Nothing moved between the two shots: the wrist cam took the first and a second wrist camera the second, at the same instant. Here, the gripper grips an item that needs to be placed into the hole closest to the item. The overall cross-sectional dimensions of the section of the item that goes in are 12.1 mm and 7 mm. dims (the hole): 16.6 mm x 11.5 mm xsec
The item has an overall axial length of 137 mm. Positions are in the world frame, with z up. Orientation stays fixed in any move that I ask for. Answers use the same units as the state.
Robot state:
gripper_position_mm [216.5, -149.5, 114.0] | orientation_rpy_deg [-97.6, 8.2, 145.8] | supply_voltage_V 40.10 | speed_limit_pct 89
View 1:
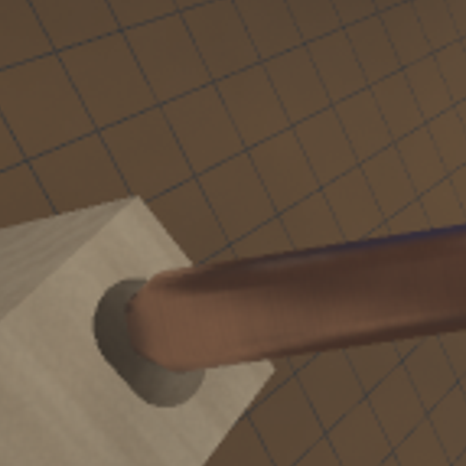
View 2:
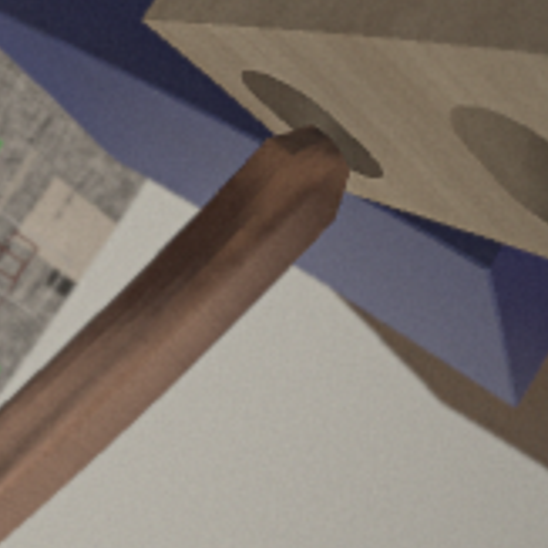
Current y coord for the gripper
-149.5
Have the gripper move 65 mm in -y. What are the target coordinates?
[216.5, -214.5, 114.0]
